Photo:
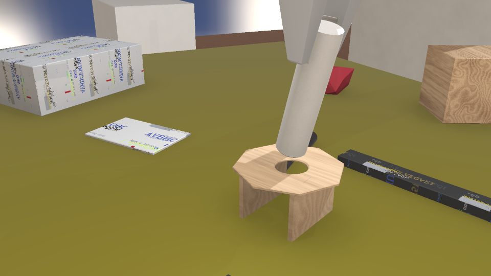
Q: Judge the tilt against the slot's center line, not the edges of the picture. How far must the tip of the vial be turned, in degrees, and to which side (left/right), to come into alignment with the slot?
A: 11 degrees, right
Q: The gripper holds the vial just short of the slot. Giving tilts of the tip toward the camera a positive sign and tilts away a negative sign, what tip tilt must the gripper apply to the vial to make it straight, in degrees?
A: +12°
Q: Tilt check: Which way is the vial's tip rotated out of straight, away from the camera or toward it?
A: The tip is rotated 12° away from the camera.
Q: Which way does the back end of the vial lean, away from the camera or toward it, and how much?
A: Toward the camera, 12 degrees.
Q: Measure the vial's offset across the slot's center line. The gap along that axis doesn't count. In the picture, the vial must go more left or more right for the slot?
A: More right
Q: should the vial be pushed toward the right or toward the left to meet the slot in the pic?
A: toward the right
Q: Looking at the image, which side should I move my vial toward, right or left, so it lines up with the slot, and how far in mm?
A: Right, 1.0 mm
